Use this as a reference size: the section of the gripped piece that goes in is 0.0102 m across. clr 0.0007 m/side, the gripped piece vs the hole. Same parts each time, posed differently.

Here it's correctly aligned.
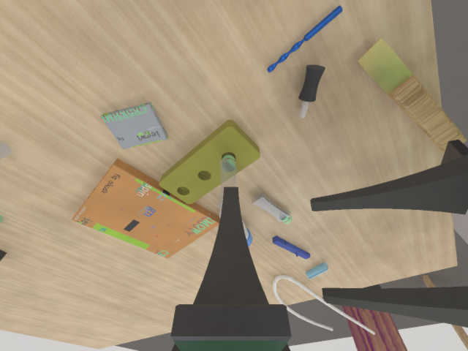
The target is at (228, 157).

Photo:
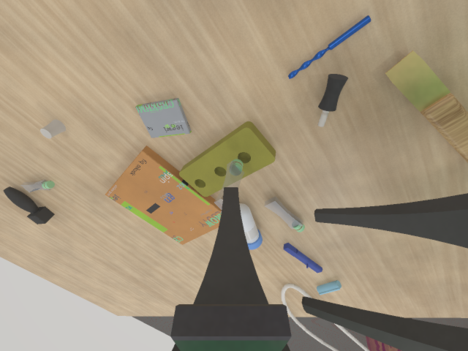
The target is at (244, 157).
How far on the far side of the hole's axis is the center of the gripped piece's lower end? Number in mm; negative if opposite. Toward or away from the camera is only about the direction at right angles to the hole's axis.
1.2

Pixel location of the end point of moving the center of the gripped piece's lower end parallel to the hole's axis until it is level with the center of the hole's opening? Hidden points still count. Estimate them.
(239, 157)

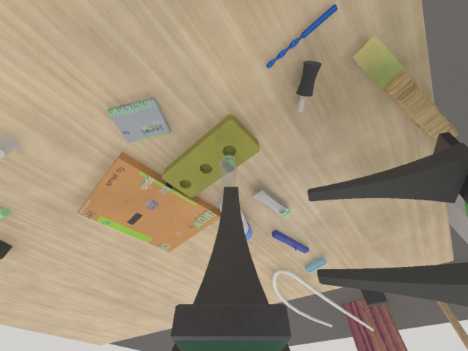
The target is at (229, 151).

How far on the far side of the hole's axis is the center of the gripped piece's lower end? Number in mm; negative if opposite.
0.0

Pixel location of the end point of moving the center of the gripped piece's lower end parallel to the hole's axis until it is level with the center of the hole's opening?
(228, 151)

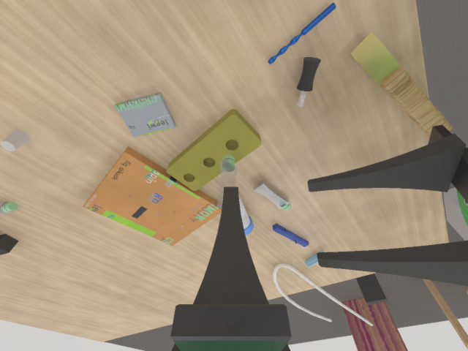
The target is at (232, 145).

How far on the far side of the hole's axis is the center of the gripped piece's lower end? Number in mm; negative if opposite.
0.2

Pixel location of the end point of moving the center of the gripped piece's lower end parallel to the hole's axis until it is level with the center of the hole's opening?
(228, 145)

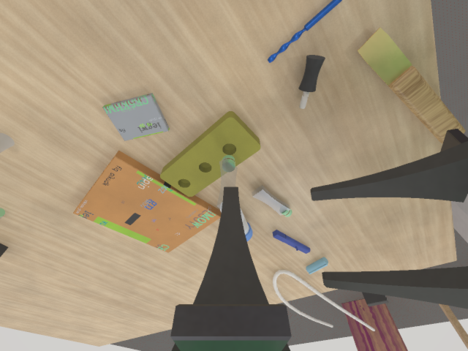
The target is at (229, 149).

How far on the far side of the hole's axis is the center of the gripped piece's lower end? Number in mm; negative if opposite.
4.4

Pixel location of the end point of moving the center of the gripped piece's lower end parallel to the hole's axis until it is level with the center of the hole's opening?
(228, 153)

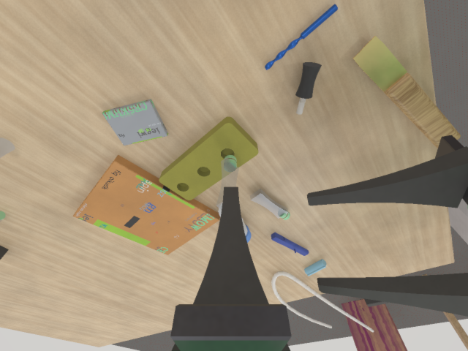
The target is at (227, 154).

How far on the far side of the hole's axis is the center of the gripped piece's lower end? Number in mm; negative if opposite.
0.2

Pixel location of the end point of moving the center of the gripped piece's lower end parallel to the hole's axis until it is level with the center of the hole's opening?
(230, 154)

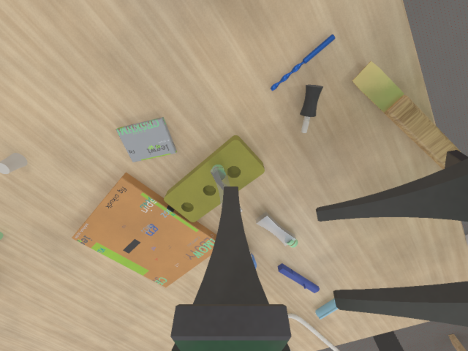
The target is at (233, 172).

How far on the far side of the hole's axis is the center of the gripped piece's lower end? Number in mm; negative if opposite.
-2.1

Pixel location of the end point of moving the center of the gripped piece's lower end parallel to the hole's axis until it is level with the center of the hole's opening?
(217, 168)

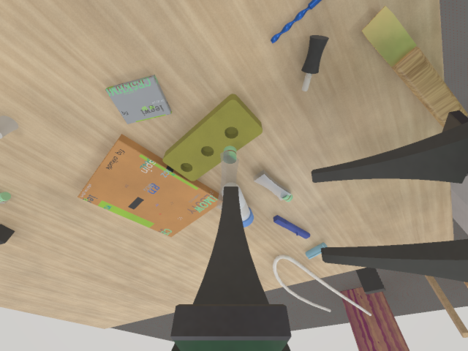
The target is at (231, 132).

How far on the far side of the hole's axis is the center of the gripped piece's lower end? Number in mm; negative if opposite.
3.2

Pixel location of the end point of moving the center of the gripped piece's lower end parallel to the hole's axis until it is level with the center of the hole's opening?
(230, 136)
